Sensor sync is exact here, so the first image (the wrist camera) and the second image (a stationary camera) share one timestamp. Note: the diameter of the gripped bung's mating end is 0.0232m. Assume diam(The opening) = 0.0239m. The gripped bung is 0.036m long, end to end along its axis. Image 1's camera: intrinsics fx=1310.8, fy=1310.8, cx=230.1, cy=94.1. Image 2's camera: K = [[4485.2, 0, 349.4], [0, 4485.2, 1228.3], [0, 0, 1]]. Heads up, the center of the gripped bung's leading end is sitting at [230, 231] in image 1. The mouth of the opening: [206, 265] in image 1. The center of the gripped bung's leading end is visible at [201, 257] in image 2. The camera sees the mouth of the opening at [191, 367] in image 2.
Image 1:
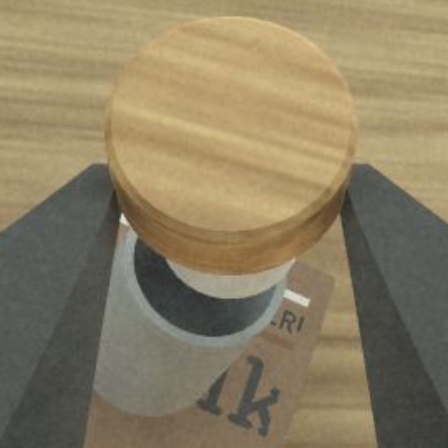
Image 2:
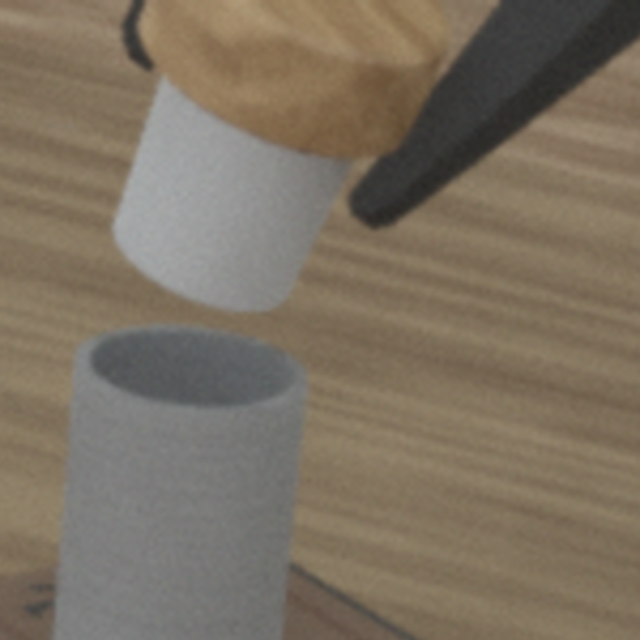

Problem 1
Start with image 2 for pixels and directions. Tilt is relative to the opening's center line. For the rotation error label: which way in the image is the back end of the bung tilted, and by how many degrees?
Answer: Right, 16°

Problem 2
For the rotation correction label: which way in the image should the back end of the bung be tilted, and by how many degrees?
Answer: Left, 16°

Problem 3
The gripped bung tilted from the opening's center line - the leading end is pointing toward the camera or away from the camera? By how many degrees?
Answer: Away, 8 deg

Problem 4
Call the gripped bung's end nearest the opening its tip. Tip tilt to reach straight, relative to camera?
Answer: 8° toward the camera.

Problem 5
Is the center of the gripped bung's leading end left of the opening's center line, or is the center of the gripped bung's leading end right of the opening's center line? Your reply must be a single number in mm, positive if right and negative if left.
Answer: 0.0

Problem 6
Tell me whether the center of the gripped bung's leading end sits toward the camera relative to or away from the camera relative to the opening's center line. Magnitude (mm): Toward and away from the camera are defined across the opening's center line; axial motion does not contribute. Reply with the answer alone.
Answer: 0.0 mm
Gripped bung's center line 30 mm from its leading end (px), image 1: [230, 143]
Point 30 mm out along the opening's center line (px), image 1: [266, 183]
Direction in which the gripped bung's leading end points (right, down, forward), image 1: [0.00, 0.48, 0.88]
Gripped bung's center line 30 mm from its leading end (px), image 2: [296, 27]
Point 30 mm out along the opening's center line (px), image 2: [214, 114]
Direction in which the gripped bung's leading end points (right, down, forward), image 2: [-0.37, 0.72, 0.59]
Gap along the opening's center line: 13.3 mm
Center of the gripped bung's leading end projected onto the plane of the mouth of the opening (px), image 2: [191, 367]
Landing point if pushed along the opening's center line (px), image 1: [206, 265]
